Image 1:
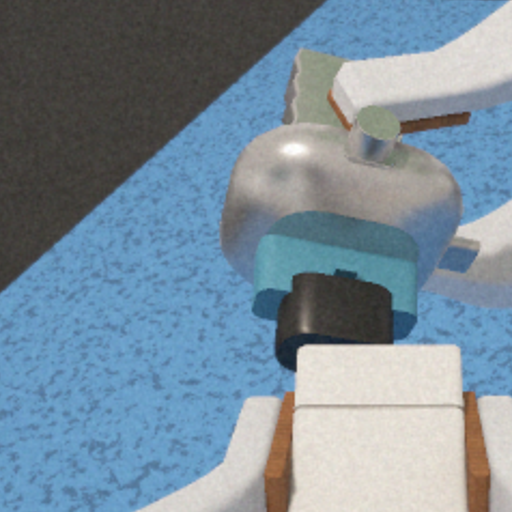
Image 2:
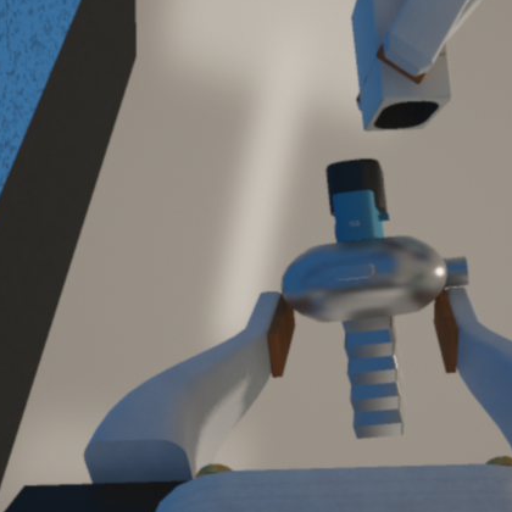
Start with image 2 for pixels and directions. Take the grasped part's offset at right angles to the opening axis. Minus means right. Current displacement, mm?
12.9 mm
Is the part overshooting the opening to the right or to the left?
left
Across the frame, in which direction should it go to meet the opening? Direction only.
right
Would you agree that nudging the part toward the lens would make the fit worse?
No
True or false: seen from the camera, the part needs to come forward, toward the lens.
True
